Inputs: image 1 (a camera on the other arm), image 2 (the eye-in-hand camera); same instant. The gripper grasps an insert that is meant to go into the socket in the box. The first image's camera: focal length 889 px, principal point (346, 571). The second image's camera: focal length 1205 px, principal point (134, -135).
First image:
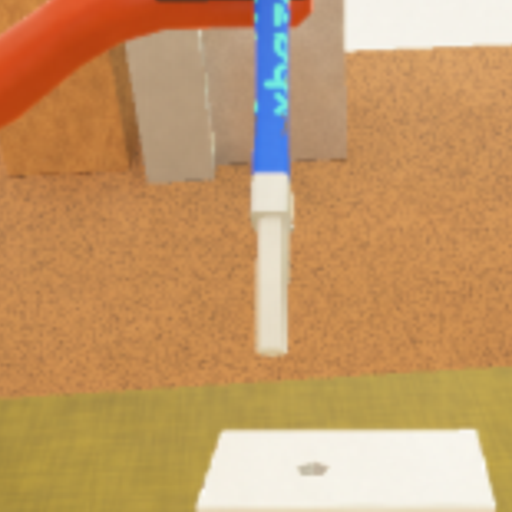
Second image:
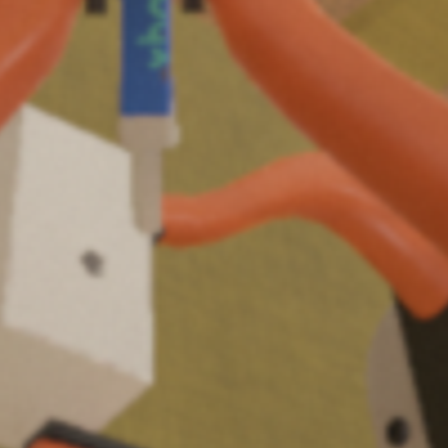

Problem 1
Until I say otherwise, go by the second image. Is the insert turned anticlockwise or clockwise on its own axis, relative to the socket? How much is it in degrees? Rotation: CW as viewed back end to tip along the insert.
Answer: Can't tell exactly from this view: probably between 14° clockwise and 21° anticlockwise. A closer look or another angle would help.
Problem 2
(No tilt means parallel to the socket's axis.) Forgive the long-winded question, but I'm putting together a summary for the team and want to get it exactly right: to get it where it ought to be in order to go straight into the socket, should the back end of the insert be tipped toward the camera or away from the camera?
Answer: Away
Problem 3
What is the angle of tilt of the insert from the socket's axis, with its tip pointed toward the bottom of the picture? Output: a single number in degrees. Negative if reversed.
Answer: +28
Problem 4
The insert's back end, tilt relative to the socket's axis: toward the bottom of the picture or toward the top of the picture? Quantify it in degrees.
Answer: Up, 28°
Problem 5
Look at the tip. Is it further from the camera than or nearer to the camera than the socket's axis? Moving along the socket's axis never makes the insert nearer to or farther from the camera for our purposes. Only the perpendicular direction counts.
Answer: Nearer
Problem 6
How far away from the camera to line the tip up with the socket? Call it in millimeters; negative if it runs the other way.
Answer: +4.2
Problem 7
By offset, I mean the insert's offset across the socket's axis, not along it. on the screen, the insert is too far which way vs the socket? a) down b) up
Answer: a
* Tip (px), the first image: (271, 352)
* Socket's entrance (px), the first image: (312, 469)
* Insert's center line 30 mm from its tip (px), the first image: (272, 81)
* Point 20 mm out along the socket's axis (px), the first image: (305, 295)
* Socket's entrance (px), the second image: (93, 263)
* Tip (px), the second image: (148, 224)
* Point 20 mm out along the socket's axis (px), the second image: (192, 166)
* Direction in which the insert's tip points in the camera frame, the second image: [0.02, 0.83, 0.56]
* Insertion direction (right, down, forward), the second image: [-0.56, 0.69, 0.47]
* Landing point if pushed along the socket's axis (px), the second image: (82, 288)
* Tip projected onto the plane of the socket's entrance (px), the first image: (278, 463)
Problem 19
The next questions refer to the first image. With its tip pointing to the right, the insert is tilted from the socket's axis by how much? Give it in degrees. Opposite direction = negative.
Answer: -3
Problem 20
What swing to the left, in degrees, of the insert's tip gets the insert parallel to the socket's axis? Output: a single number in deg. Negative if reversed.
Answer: -3
